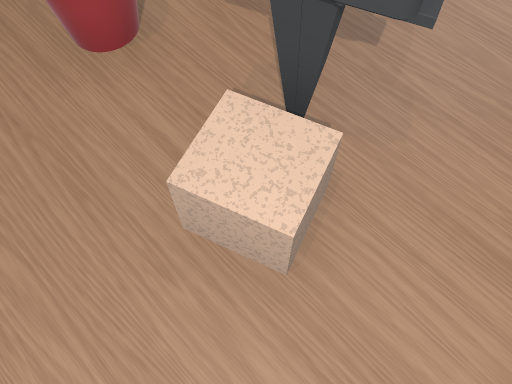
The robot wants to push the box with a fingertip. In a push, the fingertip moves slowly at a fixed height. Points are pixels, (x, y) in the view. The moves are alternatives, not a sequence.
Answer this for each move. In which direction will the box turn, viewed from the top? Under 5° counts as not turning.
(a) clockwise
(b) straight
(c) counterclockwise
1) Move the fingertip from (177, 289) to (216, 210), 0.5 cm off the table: a
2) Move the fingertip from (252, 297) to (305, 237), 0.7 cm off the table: c
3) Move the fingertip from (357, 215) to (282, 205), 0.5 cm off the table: b
